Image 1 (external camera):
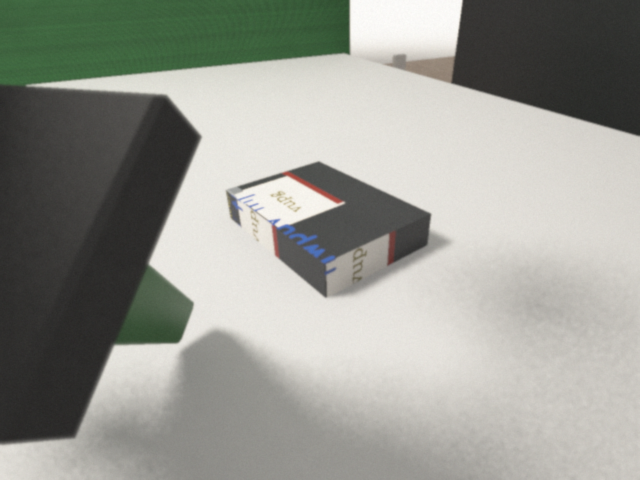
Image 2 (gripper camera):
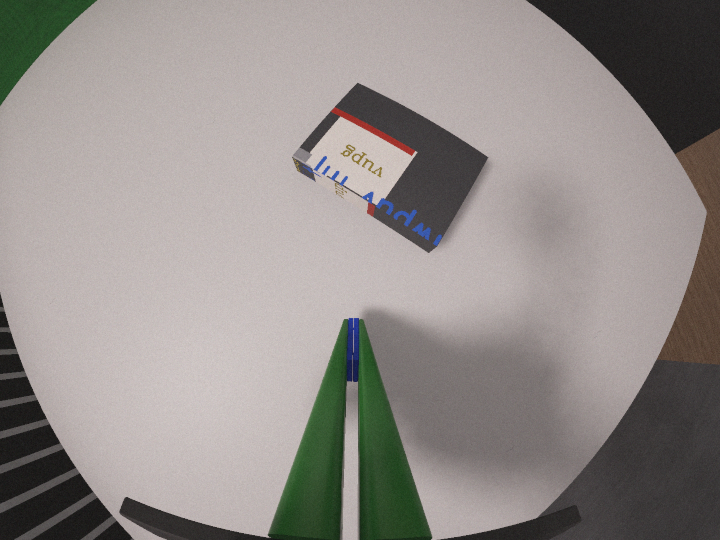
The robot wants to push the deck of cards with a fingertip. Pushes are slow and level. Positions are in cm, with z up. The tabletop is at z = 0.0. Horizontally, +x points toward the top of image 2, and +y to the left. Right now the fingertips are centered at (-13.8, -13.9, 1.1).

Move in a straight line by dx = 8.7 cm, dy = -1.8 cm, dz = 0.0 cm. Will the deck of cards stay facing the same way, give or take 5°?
Yes.

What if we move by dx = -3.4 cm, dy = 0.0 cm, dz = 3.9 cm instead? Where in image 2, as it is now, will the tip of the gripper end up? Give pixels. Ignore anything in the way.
(353, 434)

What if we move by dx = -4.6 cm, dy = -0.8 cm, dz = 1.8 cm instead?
(372, 440)

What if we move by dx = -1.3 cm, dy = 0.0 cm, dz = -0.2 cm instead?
(353, 357)
